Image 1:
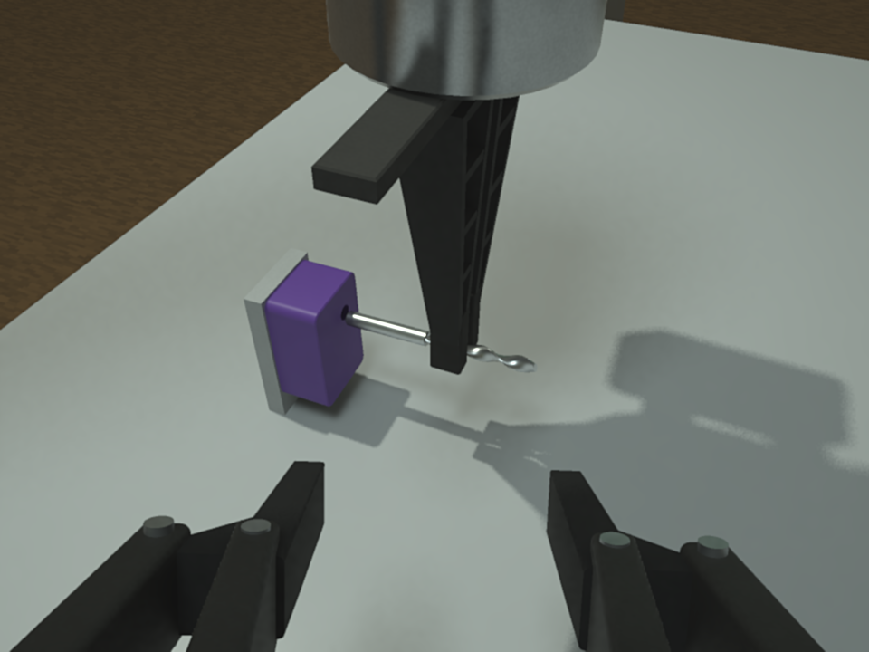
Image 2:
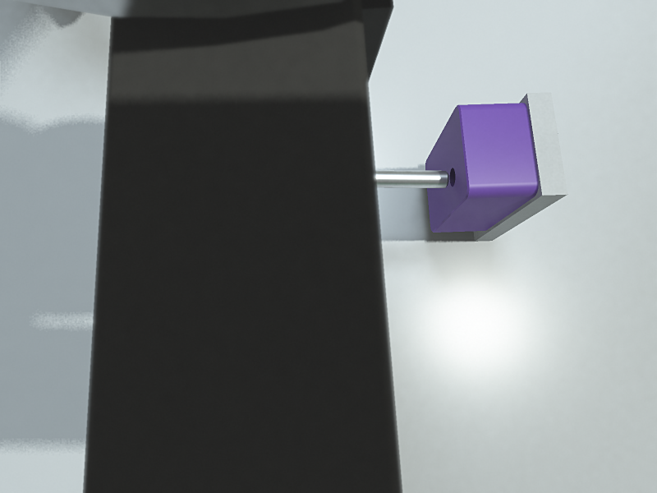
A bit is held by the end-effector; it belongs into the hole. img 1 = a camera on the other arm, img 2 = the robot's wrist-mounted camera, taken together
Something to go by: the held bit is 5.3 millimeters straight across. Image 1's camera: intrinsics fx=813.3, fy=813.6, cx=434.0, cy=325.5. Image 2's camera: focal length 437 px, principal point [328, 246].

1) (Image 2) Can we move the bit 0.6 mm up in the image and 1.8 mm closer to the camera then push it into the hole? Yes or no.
No. Tilt the bit's tail end 2° down in the image, pivoting on its leading end. Then make that move, and push it straight in.
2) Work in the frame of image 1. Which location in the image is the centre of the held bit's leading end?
[348, 317]
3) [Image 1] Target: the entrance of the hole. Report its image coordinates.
[344, 312]
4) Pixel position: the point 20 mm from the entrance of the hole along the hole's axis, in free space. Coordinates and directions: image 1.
[396, 326]
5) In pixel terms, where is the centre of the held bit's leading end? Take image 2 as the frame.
[446, 179]
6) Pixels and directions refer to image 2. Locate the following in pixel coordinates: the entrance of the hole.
[452, 177]
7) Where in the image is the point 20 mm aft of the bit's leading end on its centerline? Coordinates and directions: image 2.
[381, 179]
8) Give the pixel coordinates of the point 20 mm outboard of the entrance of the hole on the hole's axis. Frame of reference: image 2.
[386, 179]
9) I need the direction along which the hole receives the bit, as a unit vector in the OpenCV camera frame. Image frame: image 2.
[1.00, -0.03, 0.01]
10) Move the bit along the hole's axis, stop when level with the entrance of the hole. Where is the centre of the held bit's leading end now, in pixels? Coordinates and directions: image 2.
[450, 179]
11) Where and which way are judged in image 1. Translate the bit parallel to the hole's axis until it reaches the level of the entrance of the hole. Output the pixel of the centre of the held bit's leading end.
[345, 316]
